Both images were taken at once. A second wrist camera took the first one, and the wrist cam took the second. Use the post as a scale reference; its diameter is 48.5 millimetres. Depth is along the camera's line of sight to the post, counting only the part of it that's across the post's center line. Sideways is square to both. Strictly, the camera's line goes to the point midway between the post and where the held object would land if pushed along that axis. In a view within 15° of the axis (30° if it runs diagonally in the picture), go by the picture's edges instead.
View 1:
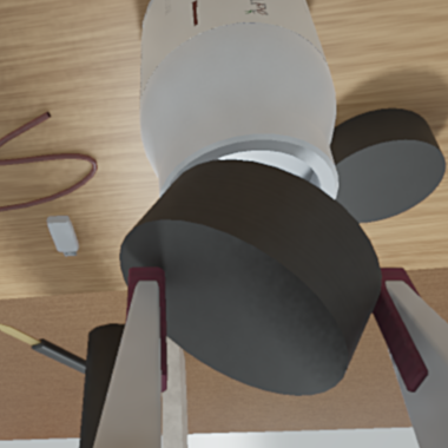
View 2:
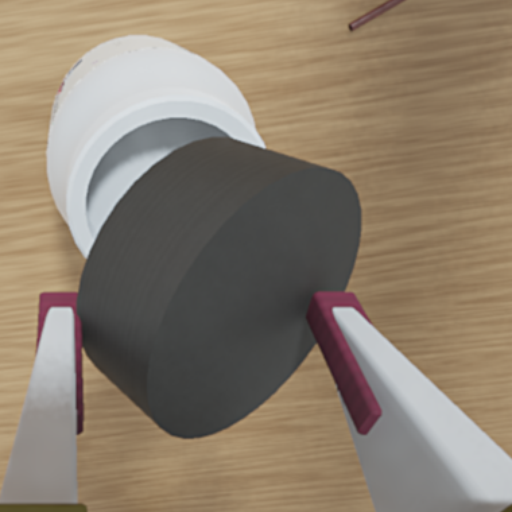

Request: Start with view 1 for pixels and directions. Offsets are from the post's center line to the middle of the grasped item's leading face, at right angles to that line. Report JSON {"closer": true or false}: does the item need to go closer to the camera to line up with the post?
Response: {"closer": false}
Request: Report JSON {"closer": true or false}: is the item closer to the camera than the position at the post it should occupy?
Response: {"closer": true}
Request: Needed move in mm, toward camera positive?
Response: -6 mm
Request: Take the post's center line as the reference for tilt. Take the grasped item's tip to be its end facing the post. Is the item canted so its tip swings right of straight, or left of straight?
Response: Right
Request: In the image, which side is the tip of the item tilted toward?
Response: Right
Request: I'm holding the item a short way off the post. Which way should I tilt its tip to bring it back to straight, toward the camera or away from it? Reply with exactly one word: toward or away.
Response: toward
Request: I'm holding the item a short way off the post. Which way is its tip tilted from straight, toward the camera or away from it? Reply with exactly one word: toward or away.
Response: away
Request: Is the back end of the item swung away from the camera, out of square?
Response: No
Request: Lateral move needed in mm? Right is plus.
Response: -2 mm
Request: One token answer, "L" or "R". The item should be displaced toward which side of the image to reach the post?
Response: L
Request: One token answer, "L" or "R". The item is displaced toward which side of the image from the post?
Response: R
